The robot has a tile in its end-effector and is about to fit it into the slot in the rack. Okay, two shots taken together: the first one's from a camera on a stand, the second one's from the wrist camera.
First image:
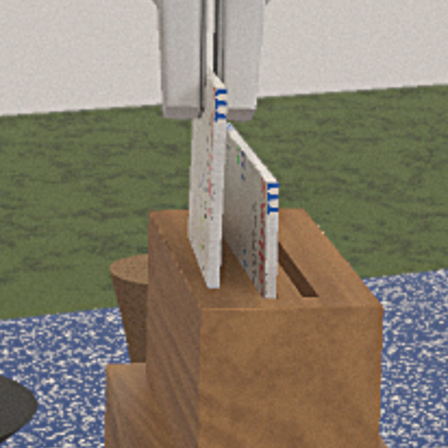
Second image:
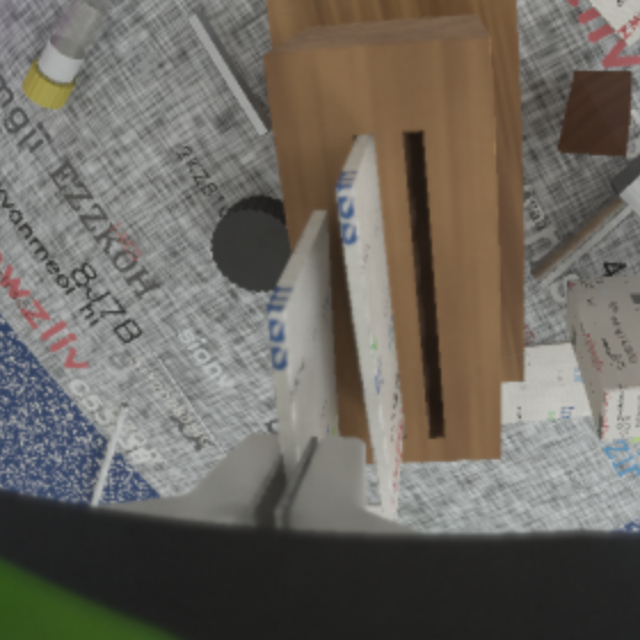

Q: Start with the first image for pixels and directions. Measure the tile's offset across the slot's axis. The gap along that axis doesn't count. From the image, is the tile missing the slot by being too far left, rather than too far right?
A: Yes
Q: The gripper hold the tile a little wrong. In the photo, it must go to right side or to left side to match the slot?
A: Right side
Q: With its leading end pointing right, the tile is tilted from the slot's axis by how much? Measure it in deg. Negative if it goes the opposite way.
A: -1
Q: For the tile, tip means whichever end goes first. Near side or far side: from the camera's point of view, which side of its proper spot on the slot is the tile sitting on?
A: Near side
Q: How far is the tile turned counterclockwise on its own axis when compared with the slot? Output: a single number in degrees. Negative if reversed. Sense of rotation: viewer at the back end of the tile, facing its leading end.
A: -4
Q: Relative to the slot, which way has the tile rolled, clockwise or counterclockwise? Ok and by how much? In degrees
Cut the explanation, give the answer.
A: 4° clockwise
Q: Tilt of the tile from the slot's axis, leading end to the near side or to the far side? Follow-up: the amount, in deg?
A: 5° to the near side
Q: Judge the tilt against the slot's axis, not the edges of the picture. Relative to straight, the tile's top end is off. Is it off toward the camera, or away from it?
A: away
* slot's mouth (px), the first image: (282,257)
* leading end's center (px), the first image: (202,260)
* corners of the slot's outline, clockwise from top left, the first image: (250,223), (265,223), (319,297), (302,297)
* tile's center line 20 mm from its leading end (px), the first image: (206,171)
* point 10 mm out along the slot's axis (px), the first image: (284,215)
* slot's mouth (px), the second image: (426,304)
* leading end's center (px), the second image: (329,369)
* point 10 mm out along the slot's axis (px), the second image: (425,331)
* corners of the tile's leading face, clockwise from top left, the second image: (314,212), (327,212), (343,493), (332,492)
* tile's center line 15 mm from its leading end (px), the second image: (319,411)
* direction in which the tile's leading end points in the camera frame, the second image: [0.01, -0.29, 0.96]
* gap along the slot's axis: 2.9 mm
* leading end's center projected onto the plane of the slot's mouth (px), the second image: (331,361)
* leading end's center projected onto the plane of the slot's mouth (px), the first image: (202,273)
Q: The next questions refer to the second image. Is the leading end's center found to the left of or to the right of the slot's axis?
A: left
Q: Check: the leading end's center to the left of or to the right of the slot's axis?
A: left
